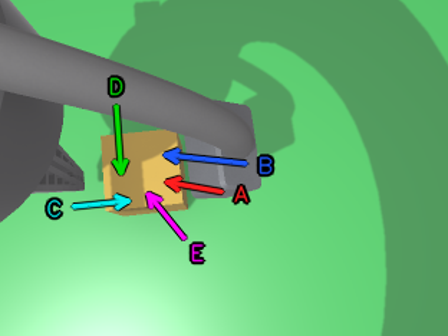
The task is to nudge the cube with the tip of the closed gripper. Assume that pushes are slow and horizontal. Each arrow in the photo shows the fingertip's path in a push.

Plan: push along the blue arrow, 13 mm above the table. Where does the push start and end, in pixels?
From (245, 163) to (166, 154)

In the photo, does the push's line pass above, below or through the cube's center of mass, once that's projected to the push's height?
Above it

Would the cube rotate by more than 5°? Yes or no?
Yes
